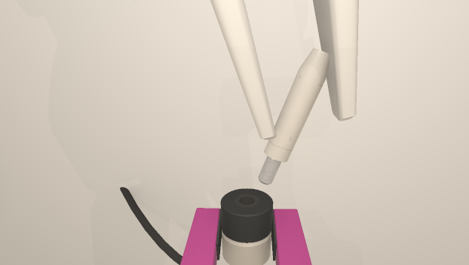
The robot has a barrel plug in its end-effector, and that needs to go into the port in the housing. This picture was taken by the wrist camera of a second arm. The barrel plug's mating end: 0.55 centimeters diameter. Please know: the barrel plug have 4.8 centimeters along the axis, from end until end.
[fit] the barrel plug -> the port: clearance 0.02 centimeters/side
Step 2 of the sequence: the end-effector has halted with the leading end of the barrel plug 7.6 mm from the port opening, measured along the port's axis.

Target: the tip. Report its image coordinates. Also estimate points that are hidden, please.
(264, 181)
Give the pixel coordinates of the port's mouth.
(246, 200)
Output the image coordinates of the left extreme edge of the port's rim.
(239, 200)
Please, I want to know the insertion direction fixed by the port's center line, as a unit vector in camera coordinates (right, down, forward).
[-0.01, 0.89, 0.45]
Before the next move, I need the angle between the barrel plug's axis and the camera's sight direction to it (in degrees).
67.0 degrees
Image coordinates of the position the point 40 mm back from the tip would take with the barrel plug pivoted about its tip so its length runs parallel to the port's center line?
(268, 67)
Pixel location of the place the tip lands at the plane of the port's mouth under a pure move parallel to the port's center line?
(263, 199)
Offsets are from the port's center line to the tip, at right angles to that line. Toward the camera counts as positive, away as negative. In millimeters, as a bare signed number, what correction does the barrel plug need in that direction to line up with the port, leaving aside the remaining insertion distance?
1
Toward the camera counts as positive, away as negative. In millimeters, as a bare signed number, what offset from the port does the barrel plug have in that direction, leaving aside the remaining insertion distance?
-1
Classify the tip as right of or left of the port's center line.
Right
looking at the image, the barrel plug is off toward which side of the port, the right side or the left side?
the right side
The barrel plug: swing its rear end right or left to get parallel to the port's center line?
Left
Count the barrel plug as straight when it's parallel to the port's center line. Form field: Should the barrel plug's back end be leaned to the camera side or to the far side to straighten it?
The back end should be leaned 2.7° to the camera side.
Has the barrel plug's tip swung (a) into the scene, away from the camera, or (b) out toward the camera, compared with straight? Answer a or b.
b
